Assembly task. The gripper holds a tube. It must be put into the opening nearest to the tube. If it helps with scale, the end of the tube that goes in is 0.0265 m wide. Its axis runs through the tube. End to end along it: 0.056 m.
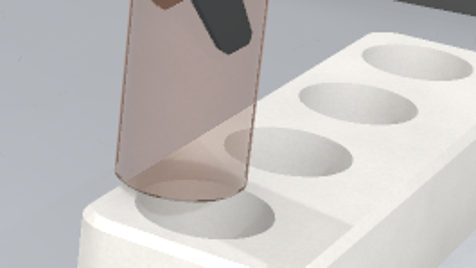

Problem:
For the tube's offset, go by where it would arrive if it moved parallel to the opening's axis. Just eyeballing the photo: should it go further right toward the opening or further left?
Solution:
It should go further right.

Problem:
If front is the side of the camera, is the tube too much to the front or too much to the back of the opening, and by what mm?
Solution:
Too much to the back, 10 mm.

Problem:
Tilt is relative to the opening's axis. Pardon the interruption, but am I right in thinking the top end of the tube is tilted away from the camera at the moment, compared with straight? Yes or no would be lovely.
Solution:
Yes

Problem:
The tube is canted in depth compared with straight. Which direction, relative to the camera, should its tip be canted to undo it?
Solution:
Away from the camera
